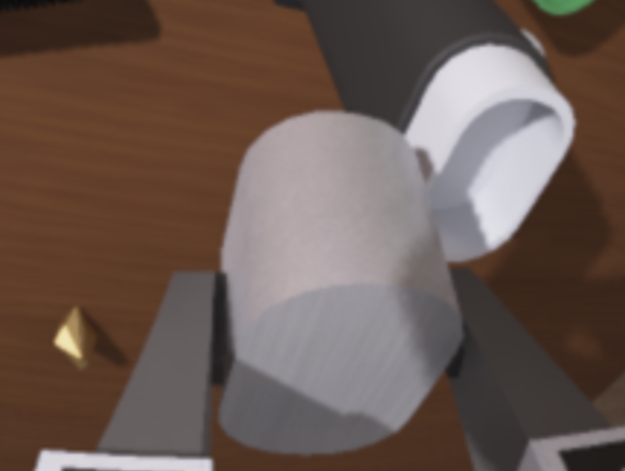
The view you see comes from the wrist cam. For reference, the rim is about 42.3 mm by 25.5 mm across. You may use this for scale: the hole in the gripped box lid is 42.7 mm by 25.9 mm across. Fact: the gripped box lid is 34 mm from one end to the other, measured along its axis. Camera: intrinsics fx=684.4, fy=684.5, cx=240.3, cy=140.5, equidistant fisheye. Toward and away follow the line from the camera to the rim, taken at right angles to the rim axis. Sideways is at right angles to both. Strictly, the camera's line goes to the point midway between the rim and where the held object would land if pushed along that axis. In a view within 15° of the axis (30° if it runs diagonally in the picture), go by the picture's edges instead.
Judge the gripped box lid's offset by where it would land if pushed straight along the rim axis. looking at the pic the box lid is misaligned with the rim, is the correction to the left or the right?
to the right
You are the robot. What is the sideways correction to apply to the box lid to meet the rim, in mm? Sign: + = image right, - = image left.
+31.6 mm
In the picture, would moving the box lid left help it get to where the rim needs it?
No
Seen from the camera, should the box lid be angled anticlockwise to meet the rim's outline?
No
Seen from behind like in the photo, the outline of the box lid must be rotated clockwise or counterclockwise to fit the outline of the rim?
clockwise
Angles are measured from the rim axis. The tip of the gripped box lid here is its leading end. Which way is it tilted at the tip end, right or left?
right
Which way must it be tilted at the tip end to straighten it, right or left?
left
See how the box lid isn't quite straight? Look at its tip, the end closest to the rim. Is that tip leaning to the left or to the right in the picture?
Right
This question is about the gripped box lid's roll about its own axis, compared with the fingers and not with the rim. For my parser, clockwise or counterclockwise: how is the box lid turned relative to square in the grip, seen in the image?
clockwise
